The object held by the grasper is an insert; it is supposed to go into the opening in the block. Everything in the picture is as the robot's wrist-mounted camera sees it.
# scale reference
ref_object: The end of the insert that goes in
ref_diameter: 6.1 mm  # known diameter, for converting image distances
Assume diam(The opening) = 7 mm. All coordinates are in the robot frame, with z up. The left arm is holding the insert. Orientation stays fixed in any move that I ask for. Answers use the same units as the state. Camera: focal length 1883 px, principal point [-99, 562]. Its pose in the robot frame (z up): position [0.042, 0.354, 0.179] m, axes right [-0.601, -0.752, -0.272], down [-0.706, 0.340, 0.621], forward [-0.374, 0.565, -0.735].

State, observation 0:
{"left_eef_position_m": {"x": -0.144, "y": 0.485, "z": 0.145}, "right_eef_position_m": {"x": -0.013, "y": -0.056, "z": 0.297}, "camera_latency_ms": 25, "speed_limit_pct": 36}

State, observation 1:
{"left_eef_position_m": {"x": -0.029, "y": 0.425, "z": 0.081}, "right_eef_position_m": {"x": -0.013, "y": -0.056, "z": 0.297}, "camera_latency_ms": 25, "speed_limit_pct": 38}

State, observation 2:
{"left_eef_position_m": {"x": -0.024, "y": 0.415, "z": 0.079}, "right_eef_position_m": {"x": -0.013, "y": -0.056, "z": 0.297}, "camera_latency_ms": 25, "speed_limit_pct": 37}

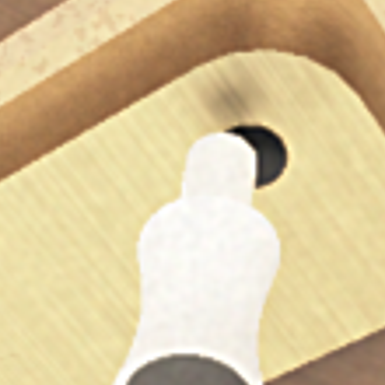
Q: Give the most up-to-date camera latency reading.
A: 25 ms
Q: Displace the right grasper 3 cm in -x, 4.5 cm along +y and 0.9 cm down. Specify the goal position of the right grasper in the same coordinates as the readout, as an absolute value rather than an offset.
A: {"x": -0.043, "y": -0.011, "z": 0.288}
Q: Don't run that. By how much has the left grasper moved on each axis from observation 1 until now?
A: {"x": 0.005, "y": -0.010, "z": -0.002}
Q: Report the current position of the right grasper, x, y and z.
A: {"x": -0.013, "y": -0.056, "z": 0.297}
